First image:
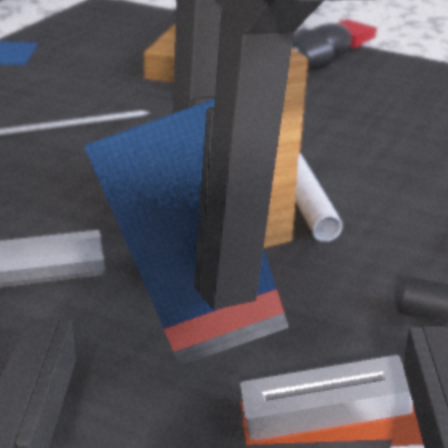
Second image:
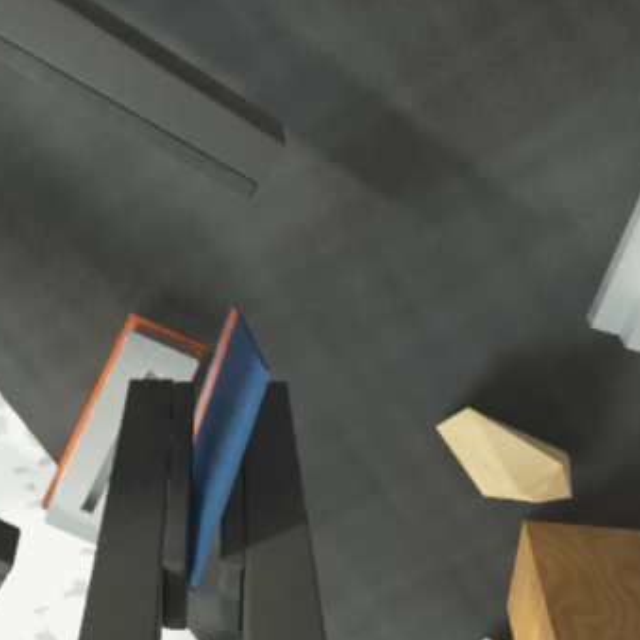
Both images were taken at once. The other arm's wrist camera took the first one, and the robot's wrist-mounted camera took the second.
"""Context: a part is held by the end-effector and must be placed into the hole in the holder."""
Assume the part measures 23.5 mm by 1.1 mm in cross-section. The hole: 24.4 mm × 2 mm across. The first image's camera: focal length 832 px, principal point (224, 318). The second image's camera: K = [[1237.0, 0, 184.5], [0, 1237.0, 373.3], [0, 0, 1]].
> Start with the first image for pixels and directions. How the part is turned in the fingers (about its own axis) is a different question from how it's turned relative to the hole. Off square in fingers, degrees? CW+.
+17°
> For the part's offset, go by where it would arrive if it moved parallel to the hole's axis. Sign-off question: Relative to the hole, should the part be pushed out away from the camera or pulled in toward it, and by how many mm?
In toward the camera, 6.6 mm
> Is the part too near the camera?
No
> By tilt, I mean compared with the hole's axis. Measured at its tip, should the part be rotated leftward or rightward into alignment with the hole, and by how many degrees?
Leftward, 7°
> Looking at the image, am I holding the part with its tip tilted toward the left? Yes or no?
No
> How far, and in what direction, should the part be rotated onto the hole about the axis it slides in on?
6 degrees clockwise
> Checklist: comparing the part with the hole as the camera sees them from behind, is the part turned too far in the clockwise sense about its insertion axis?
No
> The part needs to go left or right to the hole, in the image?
Right
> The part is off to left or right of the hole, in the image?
Left
